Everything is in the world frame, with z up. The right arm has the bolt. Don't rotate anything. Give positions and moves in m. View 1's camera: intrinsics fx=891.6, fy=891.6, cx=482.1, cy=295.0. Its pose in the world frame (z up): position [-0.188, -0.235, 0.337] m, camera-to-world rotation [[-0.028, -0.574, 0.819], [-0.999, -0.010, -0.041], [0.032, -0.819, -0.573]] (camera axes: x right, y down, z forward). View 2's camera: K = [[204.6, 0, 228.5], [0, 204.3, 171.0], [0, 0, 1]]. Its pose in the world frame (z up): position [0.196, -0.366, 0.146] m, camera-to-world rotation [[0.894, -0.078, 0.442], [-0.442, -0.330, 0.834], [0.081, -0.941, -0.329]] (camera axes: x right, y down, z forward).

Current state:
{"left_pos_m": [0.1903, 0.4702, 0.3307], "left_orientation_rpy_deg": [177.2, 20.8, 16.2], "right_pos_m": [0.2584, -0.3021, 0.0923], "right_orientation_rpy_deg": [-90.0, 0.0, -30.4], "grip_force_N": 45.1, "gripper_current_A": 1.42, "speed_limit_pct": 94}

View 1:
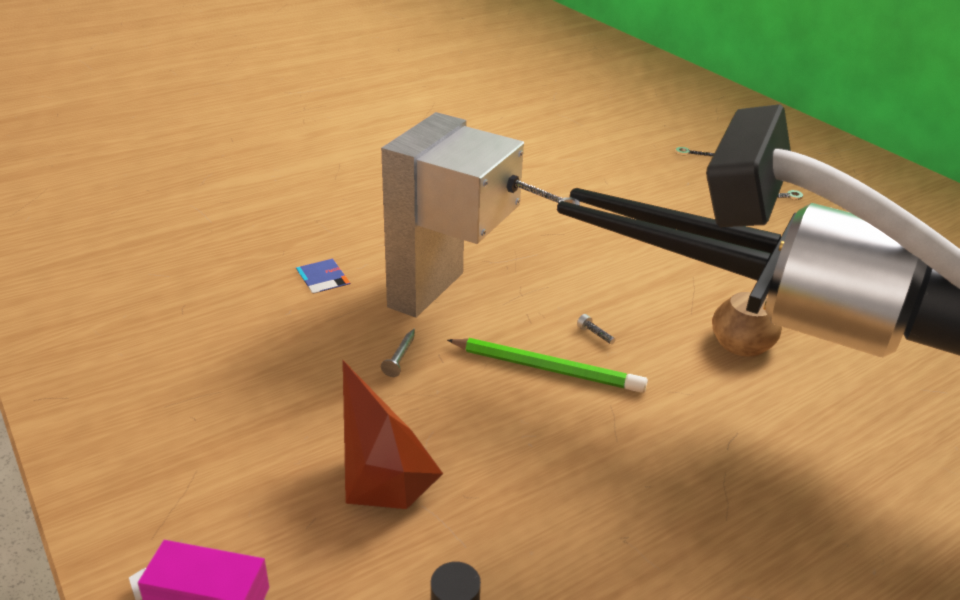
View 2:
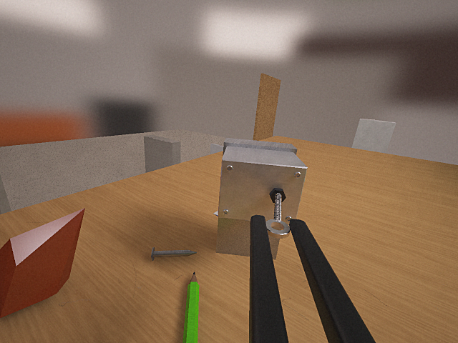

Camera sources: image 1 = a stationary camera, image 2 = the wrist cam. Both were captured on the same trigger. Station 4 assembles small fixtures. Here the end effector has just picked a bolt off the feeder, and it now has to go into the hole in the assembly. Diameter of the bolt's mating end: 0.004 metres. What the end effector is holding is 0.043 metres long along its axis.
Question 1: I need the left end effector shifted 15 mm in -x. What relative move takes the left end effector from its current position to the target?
[-0.0150, 0.0000, 0.0000]
